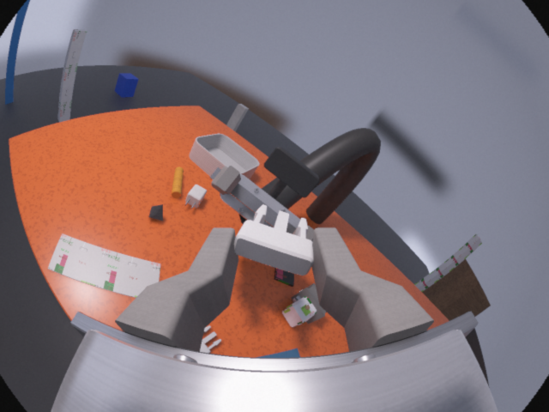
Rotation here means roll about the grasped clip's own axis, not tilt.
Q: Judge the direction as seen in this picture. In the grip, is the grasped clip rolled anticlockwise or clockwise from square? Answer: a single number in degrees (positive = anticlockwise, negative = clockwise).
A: -17
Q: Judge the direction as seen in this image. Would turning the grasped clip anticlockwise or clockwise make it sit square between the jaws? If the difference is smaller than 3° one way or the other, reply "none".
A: anticlockwise
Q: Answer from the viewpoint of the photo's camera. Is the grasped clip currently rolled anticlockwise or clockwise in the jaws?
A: clockwise
